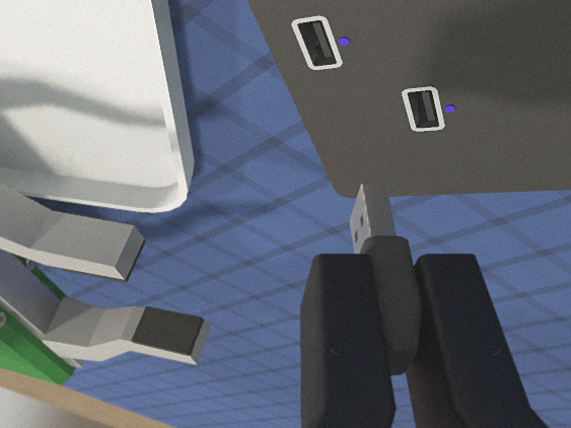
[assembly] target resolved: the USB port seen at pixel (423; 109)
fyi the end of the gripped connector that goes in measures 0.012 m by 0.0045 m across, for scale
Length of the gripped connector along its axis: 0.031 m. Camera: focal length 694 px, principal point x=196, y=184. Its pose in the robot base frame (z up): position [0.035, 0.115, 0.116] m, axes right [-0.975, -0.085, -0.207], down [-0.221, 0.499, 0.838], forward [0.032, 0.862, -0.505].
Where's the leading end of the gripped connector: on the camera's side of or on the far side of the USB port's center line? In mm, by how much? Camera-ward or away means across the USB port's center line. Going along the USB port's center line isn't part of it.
9.2 mm to the camera's side

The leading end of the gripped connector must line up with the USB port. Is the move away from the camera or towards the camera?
away

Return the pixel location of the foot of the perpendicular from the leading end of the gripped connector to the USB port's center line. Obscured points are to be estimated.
x=417, y=231

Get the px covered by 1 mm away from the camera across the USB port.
3.0

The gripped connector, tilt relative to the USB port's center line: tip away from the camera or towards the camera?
away

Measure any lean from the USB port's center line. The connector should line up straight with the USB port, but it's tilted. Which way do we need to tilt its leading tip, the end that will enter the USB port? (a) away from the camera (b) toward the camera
b

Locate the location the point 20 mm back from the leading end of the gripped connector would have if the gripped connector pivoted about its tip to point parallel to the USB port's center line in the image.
x=357, y=303

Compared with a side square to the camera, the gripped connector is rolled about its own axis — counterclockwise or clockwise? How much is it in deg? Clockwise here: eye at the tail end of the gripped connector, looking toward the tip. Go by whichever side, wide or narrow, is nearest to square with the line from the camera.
17° clockwise

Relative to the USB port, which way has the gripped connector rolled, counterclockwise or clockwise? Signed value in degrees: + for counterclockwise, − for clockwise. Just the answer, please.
-23

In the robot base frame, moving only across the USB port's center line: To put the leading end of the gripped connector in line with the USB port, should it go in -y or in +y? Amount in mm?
6.2 mm +y

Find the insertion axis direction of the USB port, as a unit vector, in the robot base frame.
[0.00, 0.00, -1.00]

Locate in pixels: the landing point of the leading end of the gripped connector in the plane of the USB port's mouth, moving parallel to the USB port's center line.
x=379, y=79

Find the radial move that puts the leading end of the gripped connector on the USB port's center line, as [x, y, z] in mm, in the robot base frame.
[-11.6, 6.2, 0.0]

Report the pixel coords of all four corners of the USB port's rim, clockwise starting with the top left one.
x=406, y=92, x=431, y=89, x=439, y=126, x=416, y=128

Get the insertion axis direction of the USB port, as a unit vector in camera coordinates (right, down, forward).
[0.21, -0.84, 0.51]

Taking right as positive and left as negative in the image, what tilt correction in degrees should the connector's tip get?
13°

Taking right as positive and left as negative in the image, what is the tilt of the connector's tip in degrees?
-13°

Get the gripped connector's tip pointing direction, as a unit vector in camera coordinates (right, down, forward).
[0.00, -0.80, 0.59]

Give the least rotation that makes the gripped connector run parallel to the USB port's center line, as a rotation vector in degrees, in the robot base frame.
[-6, 11, 0]

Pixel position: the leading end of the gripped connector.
x=367, y=202

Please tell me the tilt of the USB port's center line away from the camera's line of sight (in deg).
51

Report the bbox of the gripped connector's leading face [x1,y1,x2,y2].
[348, 182, 386, 220]

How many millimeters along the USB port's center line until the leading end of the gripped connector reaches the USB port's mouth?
29.5 mm
